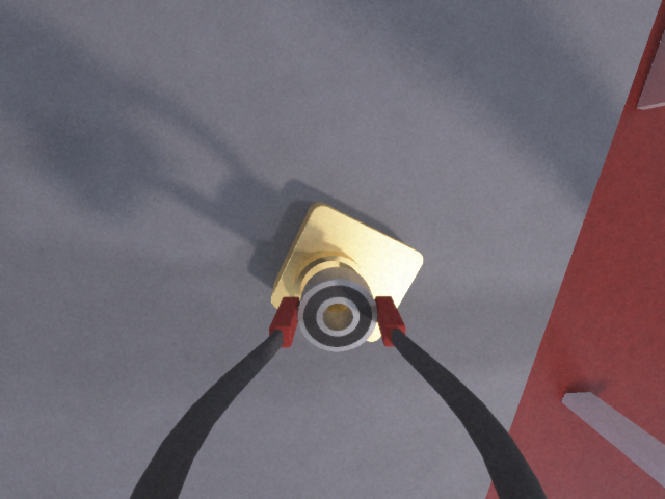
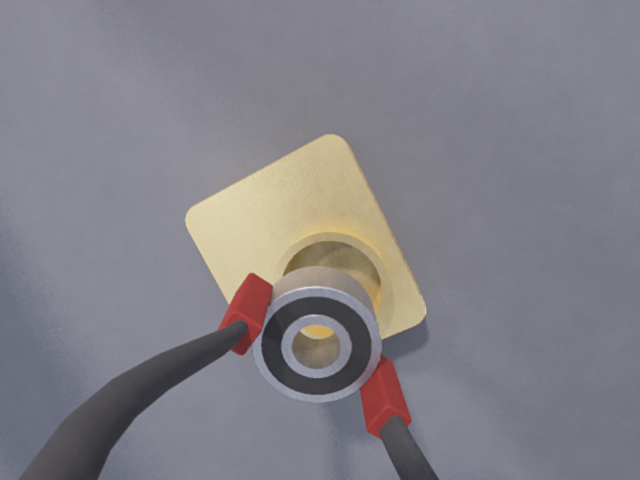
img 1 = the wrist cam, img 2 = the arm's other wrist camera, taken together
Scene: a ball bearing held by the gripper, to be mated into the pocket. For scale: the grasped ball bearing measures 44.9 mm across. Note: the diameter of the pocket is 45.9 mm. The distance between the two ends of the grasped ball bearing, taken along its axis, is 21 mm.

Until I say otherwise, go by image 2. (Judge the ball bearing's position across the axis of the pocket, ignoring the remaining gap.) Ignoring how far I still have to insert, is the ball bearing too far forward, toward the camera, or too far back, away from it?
It's too far back.
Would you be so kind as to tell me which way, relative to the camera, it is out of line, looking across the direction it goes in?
Away from the camera
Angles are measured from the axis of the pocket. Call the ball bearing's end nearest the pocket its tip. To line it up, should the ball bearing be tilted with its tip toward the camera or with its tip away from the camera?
Tilt it 3° with its tip away from the camera.
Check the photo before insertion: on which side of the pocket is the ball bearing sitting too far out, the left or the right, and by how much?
The left, 1.2 mm
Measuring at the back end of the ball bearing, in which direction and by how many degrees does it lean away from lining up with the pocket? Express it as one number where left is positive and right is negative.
-7°
